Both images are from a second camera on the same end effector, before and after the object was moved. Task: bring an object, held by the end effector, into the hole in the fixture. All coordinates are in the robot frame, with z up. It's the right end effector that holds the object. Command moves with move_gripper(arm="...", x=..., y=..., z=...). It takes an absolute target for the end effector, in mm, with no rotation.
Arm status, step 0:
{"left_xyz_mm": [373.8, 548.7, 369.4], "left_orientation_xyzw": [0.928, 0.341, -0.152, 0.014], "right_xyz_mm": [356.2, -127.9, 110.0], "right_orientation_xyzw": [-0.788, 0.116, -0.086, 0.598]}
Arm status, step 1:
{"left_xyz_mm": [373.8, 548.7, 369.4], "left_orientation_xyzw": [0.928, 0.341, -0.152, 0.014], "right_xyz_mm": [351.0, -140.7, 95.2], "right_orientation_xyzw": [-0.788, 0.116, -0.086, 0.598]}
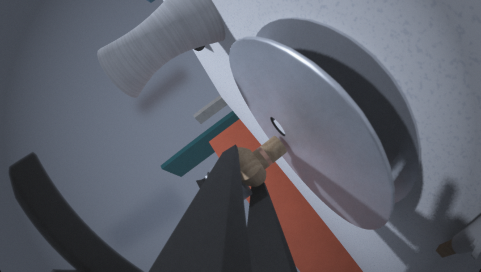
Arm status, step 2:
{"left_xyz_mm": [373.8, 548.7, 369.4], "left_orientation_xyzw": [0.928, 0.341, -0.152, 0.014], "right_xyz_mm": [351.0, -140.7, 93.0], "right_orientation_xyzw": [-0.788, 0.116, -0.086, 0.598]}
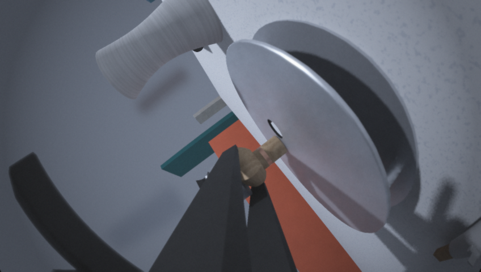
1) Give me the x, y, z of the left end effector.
[373.8, 548.7, 369.4]

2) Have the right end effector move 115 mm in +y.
move_gripper(arm="right", x=351.0, y=-25.7, z=93.0)
